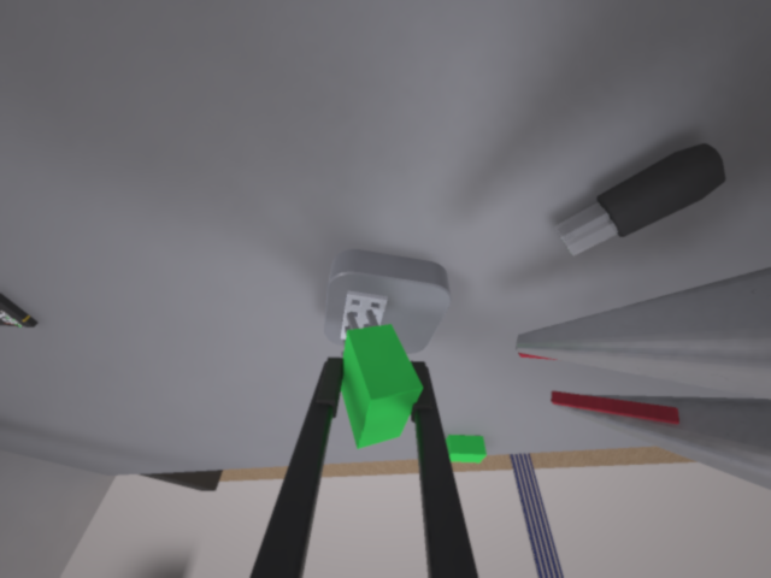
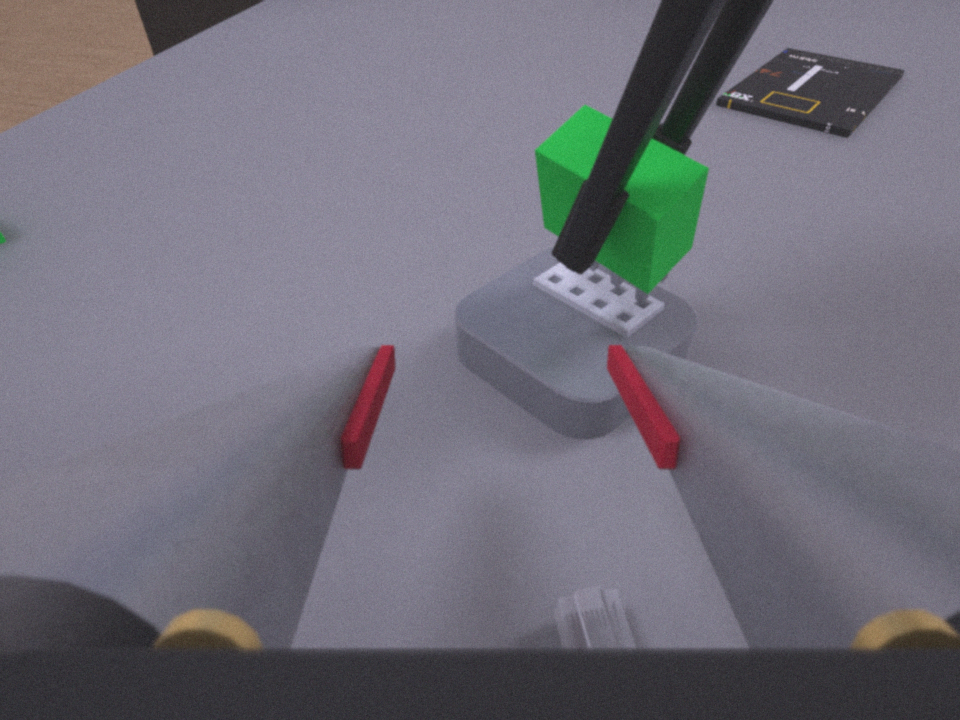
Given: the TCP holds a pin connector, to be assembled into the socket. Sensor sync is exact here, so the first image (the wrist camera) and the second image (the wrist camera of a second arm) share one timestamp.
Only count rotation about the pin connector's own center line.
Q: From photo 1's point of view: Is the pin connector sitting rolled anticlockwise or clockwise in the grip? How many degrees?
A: clockwise, 8 deg
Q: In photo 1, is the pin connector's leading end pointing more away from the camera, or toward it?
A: away
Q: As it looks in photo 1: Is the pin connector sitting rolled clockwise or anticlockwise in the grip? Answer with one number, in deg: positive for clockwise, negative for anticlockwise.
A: 8
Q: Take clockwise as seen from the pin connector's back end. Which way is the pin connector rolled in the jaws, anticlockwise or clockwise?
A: clockwise
